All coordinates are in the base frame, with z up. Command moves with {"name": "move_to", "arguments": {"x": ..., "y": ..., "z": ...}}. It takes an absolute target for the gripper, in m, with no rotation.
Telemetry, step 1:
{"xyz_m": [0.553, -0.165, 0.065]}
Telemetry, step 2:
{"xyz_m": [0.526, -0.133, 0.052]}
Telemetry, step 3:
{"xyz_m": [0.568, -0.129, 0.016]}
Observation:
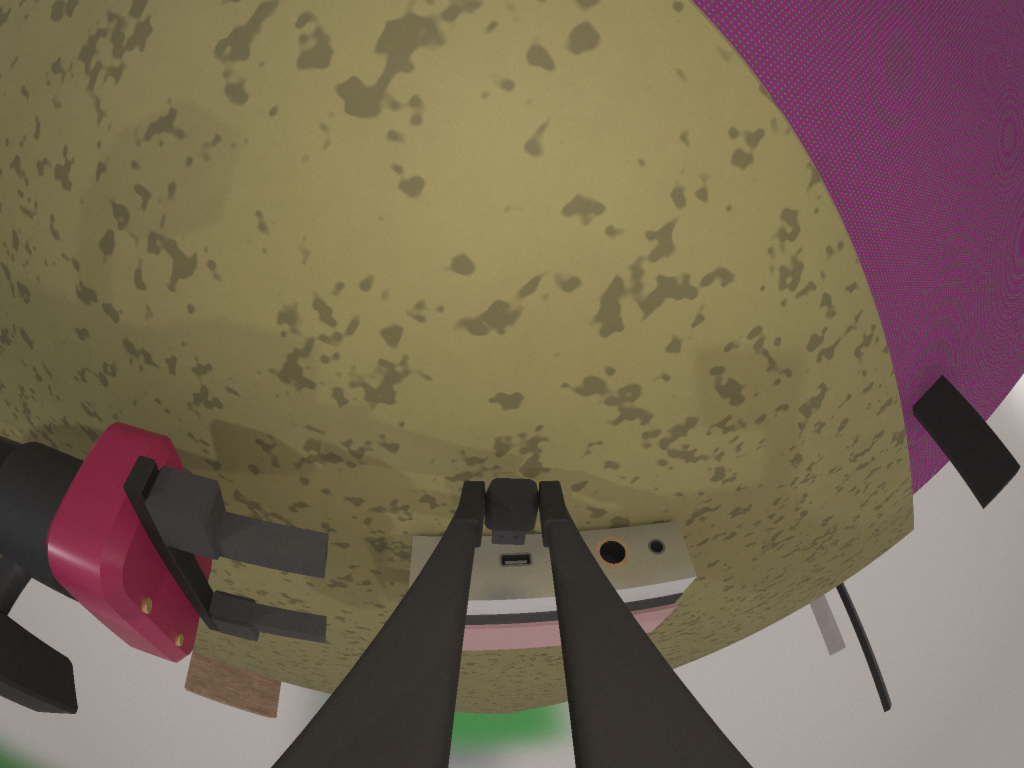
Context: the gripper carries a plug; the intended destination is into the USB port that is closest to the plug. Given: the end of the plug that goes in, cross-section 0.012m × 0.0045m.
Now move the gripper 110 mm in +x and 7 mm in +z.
{"name": "move_to", "arguments": {"x": 0.678, "y": -0.129, "z": 0.023}}

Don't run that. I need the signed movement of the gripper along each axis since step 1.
[0.015, 0.036, -0.049]
